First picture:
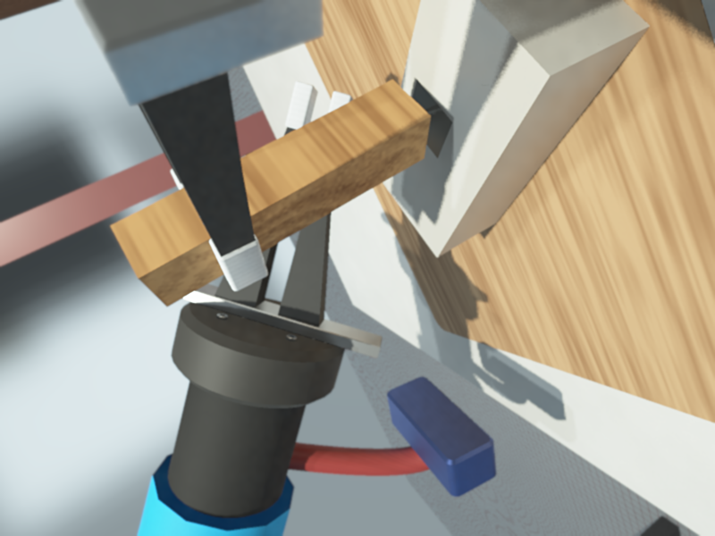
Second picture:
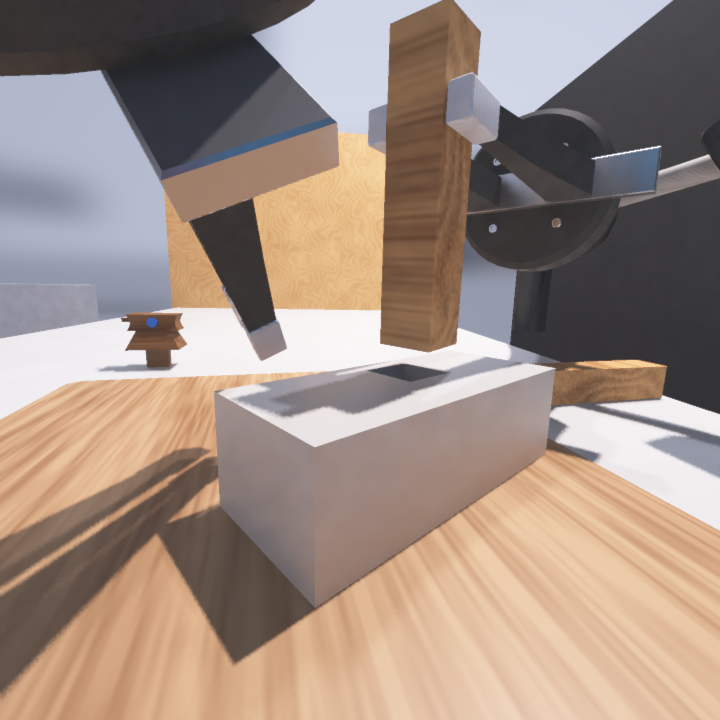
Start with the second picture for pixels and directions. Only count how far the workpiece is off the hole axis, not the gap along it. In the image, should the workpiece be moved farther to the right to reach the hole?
No
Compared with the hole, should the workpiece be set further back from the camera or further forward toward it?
Further forward
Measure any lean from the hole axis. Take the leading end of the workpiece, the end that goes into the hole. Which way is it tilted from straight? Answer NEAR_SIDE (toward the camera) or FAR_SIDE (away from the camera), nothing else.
FAR_SIDE
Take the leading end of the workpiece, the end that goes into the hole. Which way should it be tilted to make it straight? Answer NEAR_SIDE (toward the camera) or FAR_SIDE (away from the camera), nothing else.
NEAR_SIDE
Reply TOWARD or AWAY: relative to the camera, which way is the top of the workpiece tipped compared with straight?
TOWARD
